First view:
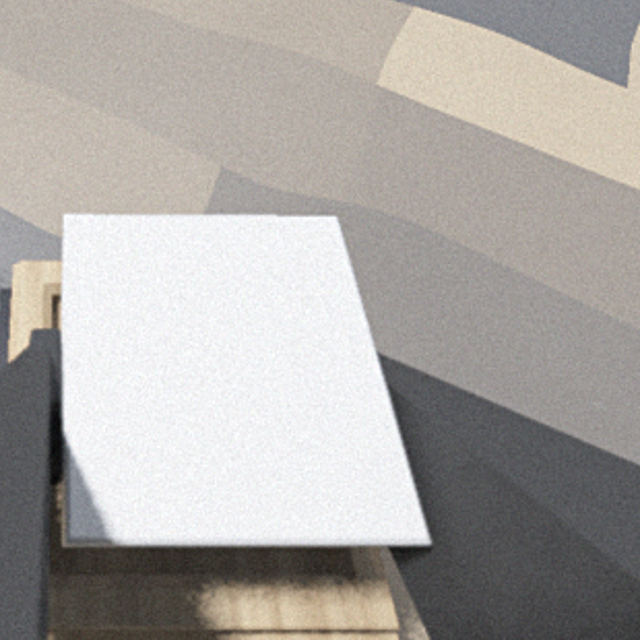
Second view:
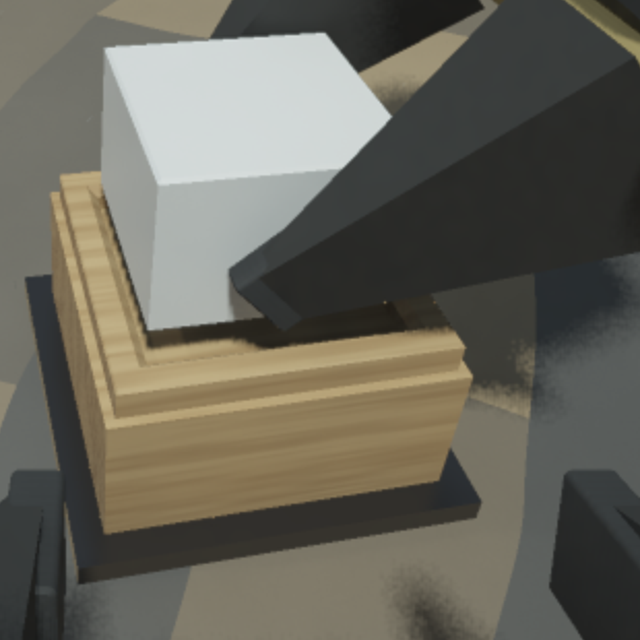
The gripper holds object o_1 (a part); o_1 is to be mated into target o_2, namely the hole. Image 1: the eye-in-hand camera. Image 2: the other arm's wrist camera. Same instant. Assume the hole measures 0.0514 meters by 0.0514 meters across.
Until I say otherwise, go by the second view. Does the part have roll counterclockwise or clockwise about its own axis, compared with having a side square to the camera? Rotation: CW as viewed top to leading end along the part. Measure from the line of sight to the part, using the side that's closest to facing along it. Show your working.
Across its leading end, its midline runs from [125, 250] to [339, 229]
Square to the camera, that would run from [124, 224] to [347, 255]
So it's rolled about 21° counterclockwise
Answer: Counterclockwise
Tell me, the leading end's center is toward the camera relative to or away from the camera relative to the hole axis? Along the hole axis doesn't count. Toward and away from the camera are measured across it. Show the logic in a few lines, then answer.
The second view: leading end at [234, 239], hole at [241, 251]
The first view: leading end at [181, 401], hole at [180, 415]
Let g be the gap along the axis, d the offset away from the second view's camera, and s the offset to the right in the second view
s ≈ -1.8 mm
In the second view it looks 2.1 mm out along the axis: 0.77 g + 0.64 d = 2.1
In the first view it looks -1.3 mm across the axis (right is positive): 0.92 d + 0.38 s = -1.3
Solving: g = 3.3 mm, d = -0.7 mm
Answer: Toward
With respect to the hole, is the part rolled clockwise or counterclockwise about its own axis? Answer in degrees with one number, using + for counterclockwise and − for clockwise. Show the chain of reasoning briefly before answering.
Across its leading end, its midline runs from [125, 250] to [339, 229]
Matched to the hole, that would run from [125, 250] to [339, 229]
So it's rolled about 0°
Answer: 0
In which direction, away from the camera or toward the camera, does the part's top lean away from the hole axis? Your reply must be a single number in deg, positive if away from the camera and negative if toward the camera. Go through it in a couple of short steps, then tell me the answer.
Leading end at [234, 239]
30 mm back along its center line: [250, 115]
If it were straight, that would be at [248, 116]
The difference has a component of 1.5 px away from the camera
At about 2.87 px/mm, that's 1.5 / 2.87 = 0.5 mm
Its top leans asin(0.5 / 30) = 1° that way, so its leading end points toward the camera
Answer: 1
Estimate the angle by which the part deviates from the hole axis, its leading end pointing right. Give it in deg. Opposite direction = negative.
-1
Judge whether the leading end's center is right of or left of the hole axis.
Left
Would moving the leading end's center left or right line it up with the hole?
Right
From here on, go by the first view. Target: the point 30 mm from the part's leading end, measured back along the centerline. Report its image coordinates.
[216, 361]
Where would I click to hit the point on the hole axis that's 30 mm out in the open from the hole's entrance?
[210, 376]
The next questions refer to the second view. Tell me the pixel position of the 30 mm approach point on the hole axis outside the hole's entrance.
[256, 130]
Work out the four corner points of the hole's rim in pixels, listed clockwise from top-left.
[97, 190], [315, 167], [411, 322], [147, 357]
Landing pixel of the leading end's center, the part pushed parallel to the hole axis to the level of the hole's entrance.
[232, 252]
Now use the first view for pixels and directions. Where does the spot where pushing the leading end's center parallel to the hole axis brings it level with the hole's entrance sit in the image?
[179, 405]
